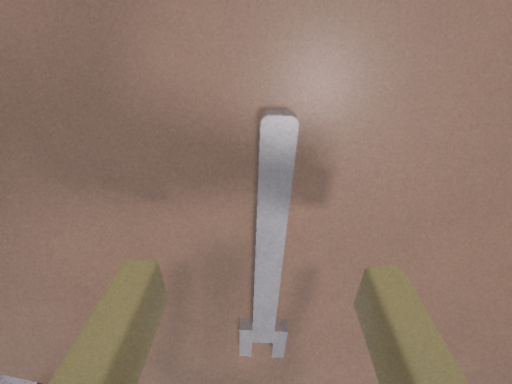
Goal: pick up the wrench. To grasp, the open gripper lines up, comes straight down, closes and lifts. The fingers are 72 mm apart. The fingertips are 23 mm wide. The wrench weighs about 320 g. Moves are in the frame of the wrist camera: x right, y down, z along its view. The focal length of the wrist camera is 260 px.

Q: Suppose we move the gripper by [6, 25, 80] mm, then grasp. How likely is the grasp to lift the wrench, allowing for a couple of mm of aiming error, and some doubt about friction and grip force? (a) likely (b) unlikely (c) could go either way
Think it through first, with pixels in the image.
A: Open fingertips: [214, 277] and [319, 280]
Their height above the table: 6 mm
Way in: clear.
The fingers overlap it by 4 mm from their tips.
Width at the pads: 17 mm
Once gripped, the pads press on it head-on.
Weight: about 320 g
Center of mass: [267, 279], 1 mm horizontally from the middle of where it's gripped
The pads can hold that.
Answer: a
